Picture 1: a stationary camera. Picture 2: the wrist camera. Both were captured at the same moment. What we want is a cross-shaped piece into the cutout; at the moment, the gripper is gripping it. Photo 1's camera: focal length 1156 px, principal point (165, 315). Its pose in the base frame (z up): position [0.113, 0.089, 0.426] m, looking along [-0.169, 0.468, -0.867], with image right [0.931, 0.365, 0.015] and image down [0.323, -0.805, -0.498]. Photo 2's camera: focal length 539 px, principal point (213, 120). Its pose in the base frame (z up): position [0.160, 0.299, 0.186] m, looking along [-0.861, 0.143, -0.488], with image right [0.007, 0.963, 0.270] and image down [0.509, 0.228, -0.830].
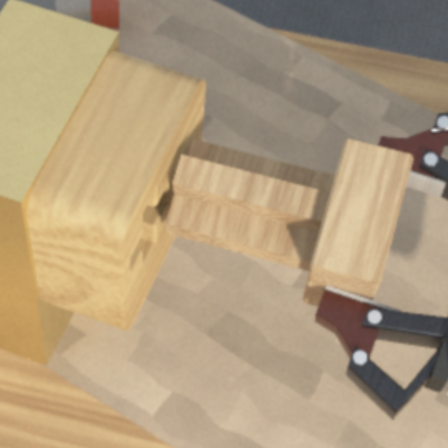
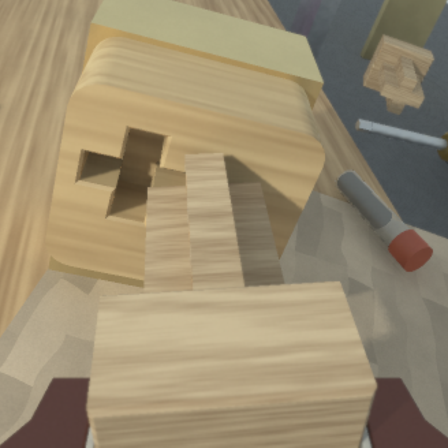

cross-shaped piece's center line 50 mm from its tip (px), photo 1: (312, 221)
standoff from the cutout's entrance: 2.8 mm
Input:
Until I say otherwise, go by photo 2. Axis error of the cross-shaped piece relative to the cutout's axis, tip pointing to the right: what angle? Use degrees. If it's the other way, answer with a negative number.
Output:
-5
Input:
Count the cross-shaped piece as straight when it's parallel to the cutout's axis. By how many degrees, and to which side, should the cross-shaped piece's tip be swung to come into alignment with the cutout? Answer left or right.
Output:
5 degrees, right
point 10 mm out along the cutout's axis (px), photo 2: (132, 200)
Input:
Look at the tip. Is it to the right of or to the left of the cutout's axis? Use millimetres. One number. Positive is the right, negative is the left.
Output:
+21.1
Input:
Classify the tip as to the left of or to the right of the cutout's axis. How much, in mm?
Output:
right, 21.1 mm
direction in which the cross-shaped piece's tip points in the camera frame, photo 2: [-0.08, -0.53, 0.84]
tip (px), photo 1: (179, 186)
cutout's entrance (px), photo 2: (136, 179)
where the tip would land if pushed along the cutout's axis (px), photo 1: (172, 183)
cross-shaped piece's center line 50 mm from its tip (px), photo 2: (218, 343)
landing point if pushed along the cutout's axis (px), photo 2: (204, 192)
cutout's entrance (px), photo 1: (149, 229)
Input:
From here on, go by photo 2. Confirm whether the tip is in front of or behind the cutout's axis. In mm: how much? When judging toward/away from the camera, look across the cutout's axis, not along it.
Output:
behind, 2.3 mm
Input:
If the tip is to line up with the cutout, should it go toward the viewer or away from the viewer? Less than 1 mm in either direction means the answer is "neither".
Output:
toward
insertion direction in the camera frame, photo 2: [0.00, -0.51, 0.86]
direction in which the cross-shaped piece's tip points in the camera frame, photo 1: [-0.96, -0.26, 0.13]
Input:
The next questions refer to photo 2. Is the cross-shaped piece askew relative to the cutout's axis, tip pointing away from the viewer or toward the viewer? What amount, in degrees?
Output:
toward, 1 deg
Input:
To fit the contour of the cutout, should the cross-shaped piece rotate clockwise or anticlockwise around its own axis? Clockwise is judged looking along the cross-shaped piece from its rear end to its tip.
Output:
clockwise
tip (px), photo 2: (204, 198)
